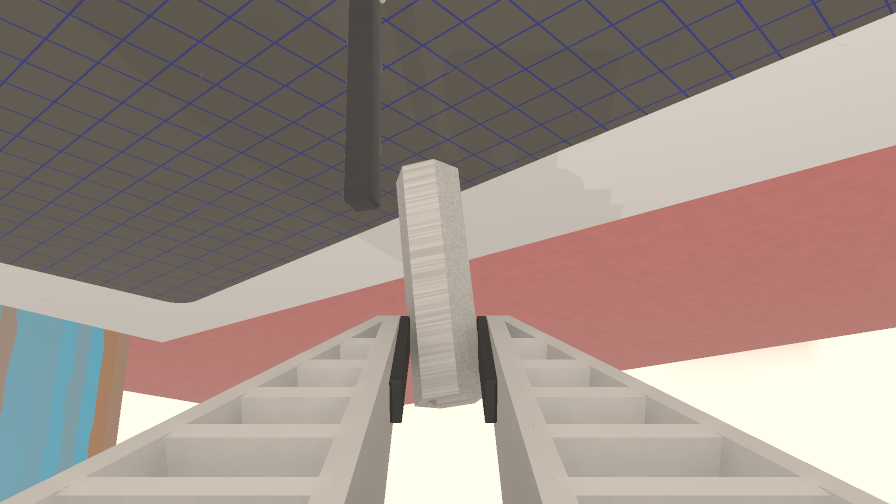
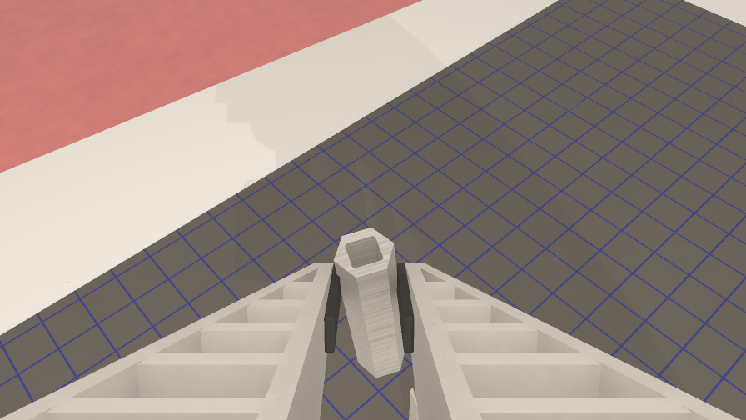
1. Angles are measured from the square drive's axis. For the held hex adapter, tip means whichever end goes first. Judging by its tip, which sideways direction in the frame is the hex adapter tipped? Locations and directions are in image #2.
Right
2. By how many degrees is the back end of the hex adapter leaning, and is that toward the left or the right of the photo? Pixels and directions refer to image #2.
4°, toward the left.
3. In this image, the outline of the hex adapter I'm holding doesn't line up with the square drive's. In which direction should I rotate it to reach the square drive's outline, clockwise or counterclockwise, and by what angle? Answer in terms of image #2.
Counterclockwise, 4°.
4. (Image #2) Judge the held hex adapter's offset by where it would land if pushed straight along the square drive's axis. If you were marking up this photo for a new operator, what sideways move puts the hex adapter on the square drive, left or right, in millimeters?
Right, 13.4 mm
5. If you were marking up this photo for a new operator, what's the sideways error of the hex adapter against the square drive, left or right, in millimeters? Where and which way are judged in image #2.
Left, 13.4 mm
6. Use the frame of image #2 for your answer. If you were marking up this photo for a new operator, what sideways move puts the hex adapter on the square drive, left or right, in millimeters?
Right, 13.4 mm
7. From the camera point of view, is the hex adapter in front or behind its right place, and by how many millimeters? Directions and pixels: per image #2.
In front, 16.4 mm
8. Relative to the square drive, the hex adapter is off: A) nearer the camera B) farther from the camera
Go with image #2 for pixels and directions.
A
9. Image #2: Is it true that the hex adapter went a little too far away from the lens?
No
